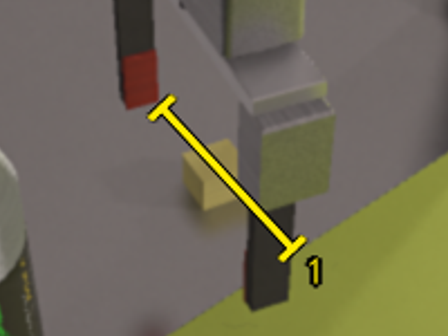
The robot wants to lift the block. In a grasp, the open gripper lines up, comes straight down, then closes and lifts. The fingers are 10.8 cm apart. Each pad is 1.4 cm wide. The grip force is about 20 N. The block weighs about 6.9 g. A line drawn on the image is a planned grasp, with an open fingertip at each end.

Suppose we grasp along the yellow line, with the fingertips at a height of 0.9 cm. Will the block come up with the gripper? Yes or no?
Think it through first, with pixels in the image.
Open fingertips: (161, 107) and (292, 248)
Way in: clear.
The fingers overlap it by 0.7 cm from their tips.
Width at the pads: 2.0 cm
Once gripped, the pads press on it head-on.
Weight: about 6.9 g
Center of mass: (216, 174), 0.2 cm horizontally from the middle of where it's gripped
The pads can hold that.
Answer: Yes
